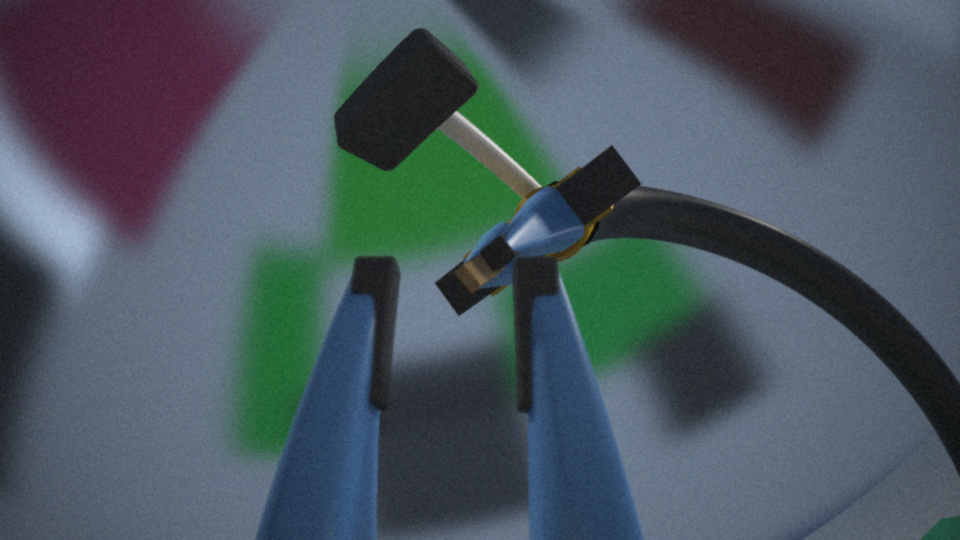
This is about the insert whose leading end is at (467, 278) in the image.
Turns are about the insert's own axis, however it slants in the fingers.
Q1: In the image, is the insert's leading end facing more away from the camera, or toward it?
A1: Toward
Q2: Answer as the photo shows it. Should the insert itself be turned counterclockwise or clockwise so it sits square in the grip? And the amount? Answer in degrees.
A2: 4 degrees clockwise
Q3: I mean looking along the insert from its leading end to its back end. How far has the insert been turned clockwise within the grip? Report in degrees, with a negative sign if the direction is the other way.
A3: -4
